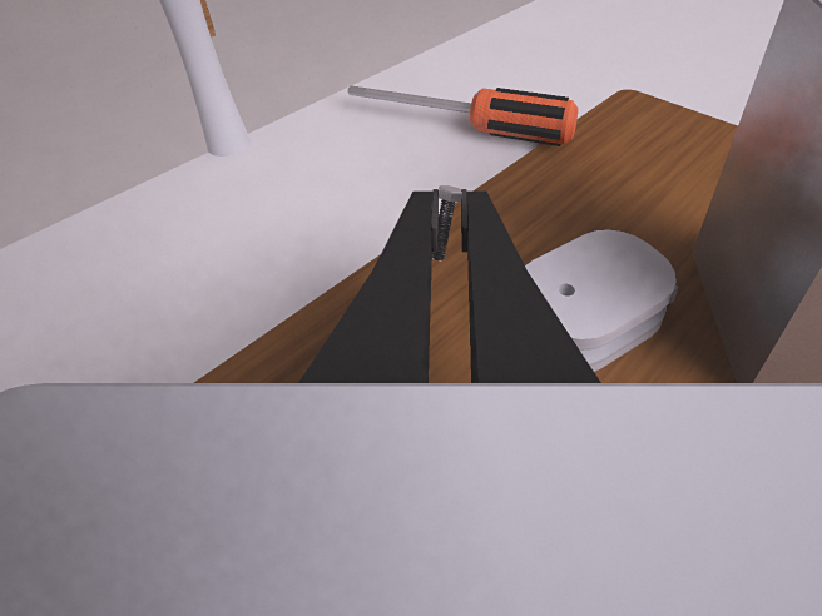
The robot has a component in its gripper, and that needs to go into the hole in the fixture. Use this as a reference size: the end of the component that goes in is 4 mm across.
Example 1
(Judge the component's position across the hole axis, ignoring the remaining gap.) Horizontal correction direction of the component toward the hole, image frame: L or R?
R
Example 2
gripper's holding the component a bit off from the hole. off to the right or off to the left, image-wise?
to the left
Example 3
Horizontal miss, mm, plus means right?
-38 mm
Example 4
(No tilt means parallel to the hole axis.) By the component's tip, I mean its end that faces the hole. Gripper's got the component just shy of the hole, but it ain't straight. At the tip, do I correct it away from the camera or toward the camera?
Away
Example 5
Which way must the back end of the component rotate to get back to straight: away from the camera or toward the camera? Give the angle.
Toward the camera, 26°
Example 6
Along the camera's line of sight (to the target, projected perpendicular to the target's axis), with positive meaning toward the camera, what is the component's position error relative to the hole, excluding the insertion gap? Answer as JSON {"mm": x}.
{"mm": 9}
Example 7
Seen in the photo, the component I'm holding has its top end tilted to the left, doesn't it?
No
